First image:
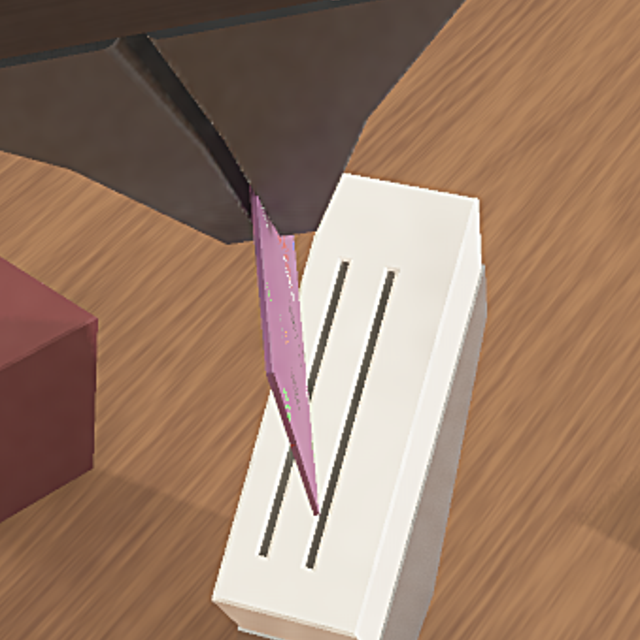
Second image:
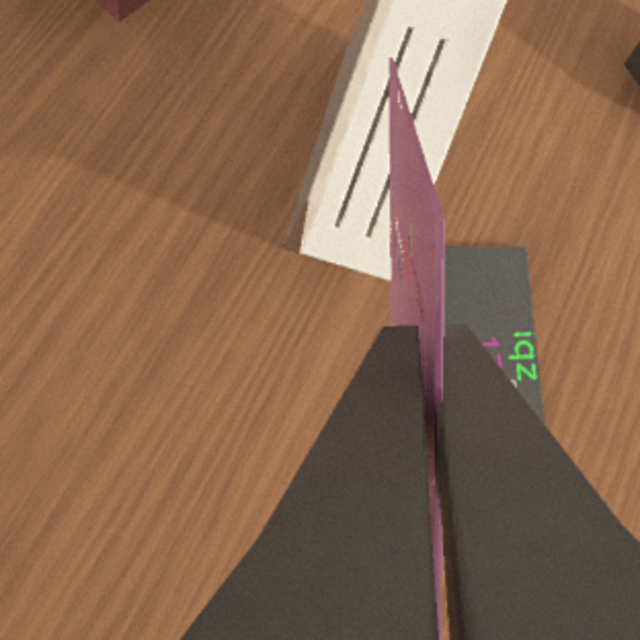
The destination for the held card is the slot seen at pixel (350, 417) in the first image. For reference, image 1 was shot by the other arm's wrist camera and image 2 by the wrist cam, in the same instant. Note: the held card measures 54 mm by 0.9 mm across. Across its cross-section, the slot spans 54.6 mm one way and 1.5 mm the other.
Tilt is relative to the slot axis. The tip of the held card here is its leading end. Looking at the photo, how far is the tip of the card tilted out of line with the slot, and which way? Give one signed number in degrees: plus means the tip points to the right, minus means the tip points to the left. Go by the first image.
-2°
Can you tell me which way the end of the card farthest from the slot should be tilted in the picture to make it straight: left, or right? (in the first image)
Left
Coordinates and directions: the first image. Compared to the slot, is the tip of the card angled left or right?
Left.
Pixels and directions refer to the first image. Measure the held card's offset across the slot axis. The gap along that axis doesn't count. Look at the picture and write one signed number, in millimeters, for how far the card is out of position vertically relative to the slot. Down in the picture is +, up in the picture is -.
-2.3 mm
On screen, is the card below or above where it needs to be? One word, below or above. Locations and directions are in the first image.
above
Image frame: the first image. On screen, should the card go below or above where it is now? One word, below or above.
below
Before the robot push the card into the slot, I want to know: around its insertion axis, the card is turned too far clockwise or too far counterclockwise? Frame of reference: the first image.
Too far counterclockwise
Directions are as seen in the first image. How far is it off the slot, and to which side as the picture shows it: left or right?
4.3 mm to the left
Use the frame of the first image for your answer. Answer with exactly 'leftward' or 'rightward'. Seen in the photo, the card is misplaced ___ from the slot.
leftward
